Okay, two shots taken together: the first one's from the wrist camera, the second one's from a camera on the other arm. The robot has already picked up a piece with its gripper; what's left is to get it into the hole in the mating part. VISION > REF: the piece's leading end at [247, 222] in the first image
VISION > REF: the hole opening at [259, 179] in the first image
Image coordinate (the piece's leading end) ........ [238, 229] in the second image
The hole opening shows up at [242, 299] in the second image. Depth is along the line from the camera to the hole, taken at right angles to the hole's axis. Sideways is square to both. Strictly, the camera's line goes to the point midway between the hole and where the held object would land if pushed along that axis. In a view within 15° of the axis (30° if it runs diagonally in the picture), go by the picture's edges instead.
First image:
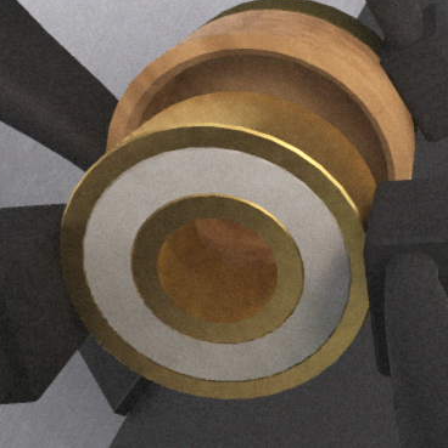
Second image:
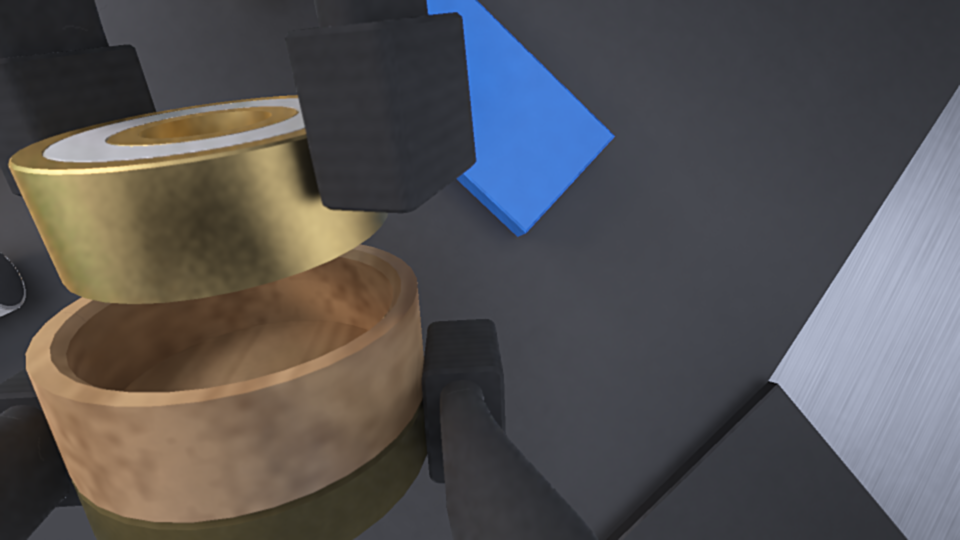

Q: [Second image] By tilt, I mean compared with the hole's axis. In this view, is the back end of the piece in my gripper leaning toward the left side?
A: Yes
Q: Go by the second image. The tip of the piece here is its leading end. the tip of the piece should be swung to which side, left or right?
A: left
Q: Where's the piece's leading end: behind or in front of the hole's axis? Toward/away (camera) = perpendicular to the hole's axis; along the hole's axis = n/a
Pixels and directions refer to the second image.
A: behind
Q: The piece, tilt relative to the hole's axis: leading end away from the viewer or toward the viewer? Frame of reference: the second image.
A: away
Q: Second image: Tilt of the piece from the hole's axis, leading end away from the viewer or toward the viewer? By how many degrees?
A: away, 2 degrees
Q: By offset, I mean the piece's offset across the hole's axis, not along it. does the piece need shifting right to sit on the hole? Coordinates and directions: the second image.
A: no
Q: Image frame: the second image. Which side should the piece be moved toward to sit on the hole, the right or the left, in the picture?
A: left
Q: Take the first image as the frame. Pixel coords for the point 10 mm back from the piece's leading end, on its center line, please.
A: [225, 259]
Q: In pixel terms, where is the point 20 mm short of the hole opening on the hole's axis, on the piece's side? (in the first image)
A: [214, 256]
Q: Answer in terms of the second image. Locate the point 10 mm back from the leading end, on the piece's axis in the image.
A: [214, 149]
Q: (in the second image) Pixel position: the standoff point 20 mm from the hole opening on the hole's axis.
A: [206, 138]
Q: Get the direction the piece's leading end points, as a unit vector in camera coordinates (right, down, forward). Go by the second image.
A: [0.08, 0.90, 0.44]
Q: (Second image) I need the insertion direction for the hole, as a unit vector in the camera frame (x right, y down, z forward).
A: [0.04, 0.92, 0.39]
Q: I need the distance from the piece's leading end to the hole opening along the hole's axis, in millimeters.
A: 8.6 mm
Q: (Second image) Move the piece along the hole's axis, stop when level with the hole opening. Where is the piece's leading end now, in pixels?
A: [251, 292]
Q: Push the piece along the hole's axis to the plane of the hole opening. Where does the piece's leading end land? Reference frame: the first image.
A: [263, 192]
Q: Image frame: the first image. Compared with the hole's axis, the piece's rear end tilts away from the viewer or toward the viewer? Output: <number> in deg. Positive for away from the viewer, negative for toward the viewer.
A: -4
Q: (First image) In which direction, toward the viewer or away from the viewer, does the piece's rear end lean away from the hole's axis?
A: toward
